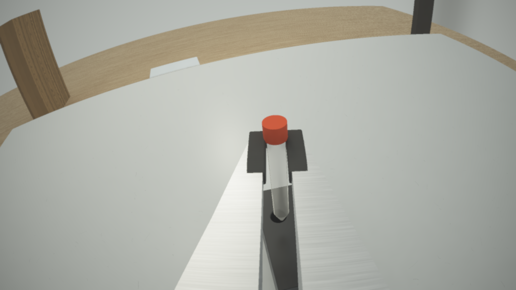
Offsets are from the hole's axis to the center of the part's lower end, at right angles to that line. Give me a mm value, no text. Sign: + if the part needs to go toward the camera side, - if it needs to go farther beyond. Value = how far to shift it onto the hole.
-12.1
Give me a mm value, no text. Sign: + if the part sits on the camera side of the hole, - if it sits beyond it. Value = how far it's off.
12.1
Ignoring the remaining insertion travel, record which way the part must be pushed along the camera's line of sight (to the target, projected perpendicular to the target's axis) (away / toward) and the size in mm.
Away, 12.1 mm
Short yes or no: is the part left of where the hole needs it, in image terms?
No
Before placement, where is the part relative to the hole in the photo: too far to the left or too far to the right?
It's too far to the right.
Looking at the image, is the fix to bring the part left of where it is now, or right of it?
The fix is to bring it left.
